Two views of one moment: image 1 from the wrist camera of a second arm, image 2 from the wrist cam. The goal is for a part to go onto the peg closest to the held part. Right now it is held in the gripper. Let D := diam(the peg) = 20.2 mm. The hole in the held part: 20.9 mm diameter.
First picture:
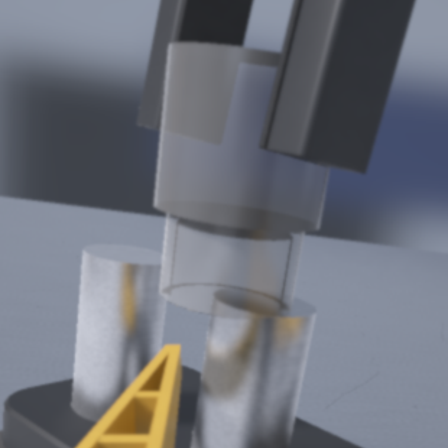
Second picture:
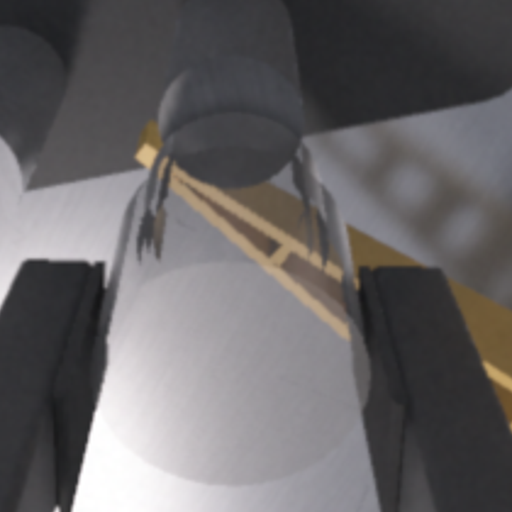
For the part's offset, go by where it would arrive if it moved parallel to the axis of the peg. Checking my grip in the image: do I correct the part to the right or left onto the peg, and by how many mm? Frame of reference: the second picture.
Left, 1 mm
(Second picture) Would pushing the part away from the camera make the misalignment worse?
Yes
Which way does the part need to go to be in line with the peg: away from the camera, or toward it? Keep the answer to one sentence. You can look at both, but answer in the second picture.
It needs to go toward the camera.
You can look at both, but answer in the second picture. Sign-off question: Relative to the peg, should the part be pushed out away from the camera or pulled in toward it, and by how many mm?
In toward the camera, 10 mm
